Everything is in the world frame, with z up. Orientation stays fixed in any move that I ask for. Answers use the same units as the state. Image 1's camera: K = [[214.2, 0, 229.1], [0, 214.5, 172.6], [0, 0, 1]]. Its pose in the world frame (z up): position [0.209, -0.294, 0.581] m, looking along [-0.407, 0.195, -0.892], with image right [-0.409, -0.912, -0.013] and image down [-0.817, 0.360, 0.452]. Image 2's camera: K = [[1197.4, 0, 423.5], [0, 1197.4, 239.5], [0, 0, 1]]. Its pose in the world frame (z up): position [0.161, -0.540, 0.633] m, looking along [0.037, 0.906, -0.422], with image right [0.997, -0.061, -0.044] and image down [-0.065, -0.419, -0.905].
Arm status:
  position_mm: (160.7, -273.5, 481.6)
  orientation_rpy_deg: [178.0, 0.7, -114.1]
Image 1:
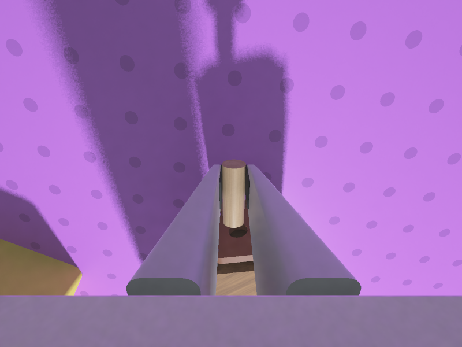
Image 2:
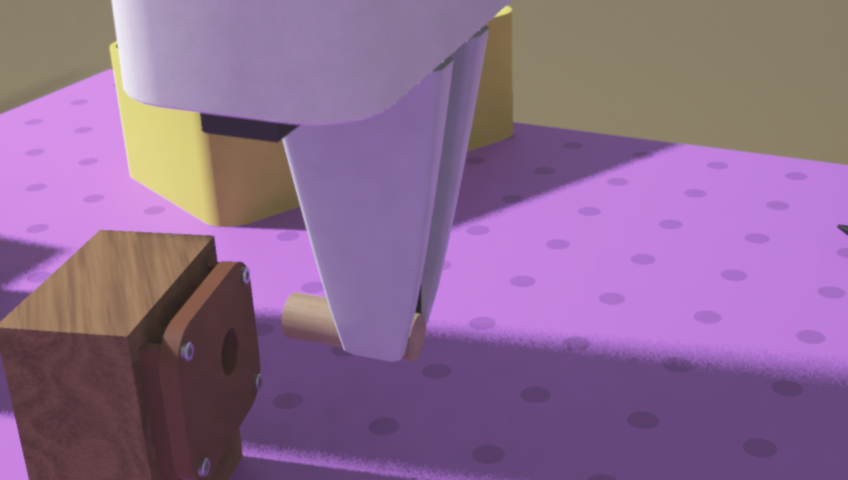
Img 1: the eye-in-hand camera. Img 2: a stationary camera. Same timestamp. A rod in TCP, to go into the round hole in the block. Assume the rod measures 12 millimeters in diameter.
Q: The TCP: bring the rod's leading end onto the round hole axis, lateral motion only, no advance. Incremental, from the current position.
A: (-0.1, -0.3, -12.6)
